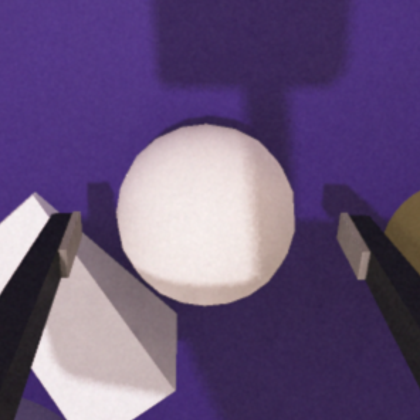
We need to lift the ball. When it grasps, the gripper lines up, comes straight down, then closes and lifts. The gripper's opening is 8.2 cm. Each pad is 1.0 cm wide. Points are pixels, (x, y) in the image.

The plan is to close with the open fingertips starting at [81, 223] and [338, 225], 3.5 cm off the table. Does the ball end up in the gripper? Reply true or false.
true
